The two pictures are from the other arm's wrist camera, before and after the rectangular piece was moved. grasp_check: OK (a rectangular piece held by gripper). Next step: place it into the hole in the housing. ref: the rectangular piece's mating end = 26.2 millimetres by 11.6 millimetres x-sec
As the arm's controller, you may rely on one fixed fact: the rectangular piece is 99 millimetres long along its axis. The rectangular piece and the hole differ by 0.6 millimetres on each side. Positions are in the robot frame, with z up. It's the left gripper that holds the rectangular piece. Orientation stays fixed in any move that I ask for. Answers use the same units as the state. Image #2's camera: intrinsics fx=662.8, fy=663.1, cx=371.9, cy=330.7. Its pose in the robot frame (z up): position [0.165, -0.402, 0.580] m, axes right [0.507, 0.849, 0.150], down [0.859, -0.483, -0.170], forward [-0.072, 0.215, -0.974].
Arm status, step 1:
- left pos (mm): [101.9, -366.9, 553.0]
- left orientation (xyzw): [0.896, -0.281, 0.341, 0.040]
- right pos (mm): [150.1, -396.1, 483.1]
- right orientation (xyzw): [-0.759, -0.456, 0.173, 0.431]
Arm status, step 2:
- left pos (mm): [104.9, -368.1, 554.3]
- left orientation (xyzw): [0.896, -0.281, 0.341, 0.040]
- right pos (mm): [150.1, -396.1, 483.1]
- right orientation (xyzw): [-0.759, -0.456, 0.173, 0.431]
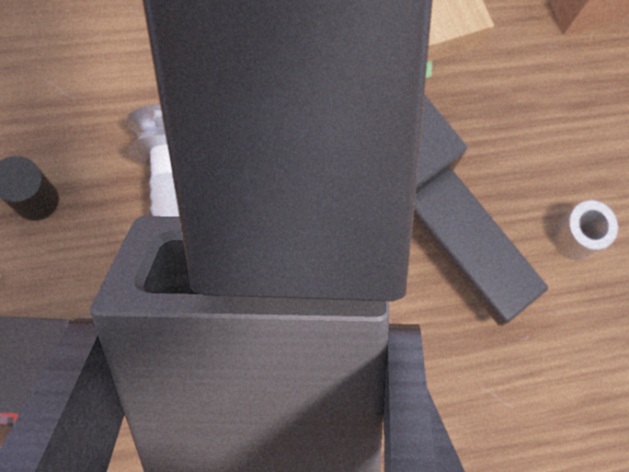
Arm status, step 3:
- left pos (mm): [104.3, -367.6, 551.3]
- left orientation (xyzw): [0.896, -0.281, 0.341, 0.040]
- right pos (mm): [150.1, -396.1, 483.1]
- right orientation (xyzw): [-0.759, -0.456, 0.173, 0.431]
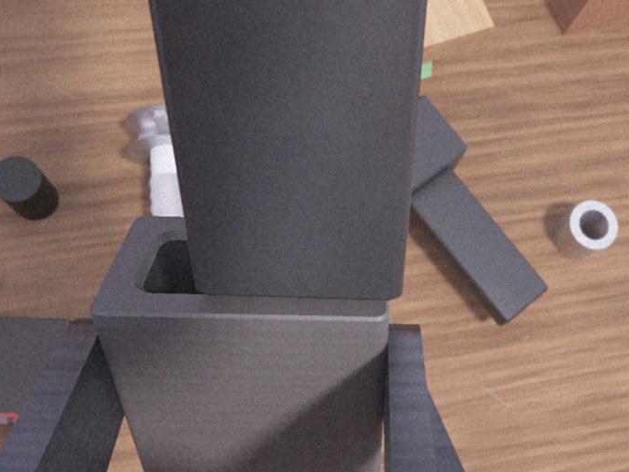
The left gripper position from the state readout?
[104.3, -367.6, 551.3]
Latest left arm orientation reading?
[0.896, -0.281, 0.341, 0.040]
